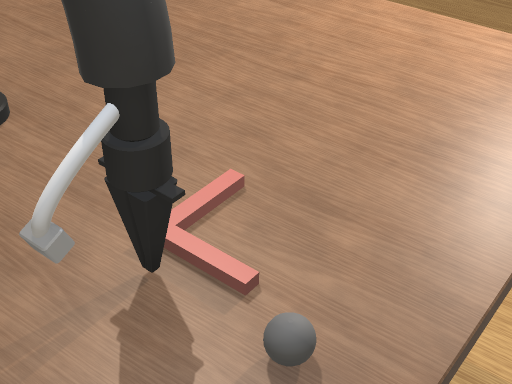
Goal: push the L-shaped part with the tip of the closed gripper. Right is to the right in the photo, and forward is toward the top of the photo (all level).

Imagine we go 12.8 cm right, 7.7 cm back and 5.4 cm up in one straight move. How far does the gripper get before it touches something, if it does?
All the way
